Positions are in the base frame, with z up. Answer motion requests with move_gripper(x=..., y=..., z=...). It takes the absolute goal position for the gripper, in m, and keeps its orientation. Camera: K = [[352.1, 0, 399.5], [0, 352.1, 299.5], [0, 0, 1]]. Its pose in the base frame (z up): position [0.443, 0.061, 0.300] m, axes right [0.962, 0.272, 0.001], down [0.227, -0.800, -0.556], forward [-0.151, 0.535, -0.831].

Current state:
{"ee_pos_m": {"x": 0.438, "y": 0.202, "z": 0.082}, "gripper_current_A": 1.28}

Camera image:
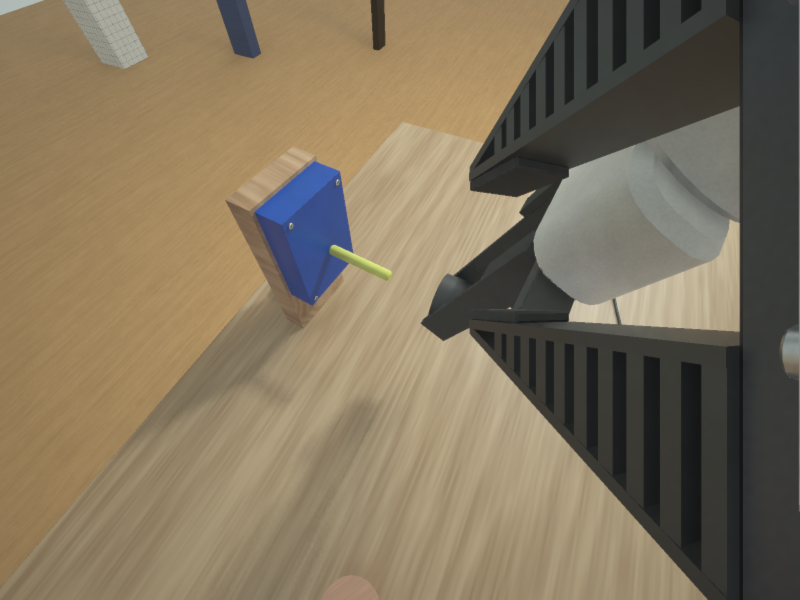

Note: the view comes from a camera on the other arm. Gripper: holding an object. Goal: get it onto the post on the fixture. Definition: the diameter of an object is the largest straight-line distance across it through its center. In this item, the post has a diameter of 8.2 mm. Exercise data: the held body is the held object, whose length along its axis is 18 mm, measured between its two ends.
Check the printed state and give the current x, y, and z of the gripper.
{"x": 0.438, "y": 0.202, "z": 0.082}

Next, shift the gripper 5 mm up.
move_gripper(x=0.438, y=0.202, z=0.087)
